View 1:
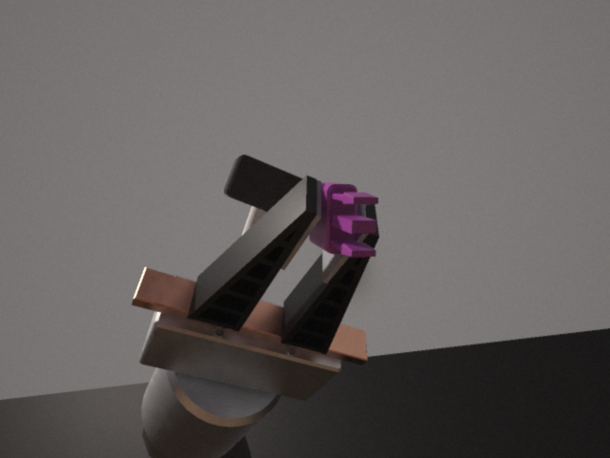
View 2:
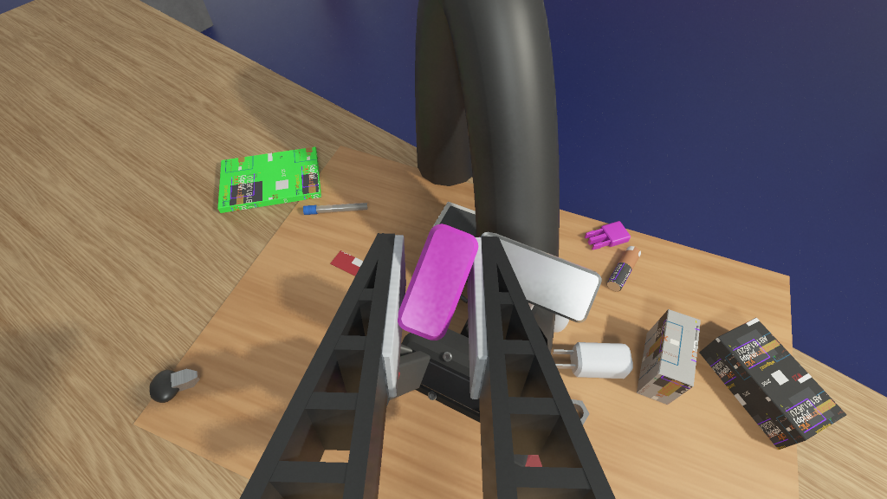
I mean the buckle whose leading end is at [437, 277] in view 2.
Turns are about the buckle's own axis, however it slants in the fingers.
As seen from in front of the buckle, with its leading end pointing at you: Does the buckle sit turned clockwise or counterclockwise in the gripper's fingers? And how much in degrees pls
20° counterclockwise
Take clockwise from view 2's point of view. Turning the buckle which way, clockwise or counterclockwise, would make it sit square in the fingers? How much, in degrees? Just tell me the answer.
20° counterclockwise
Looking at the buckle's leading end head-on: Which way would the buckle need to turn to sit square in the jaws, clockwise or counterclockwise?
clockwise
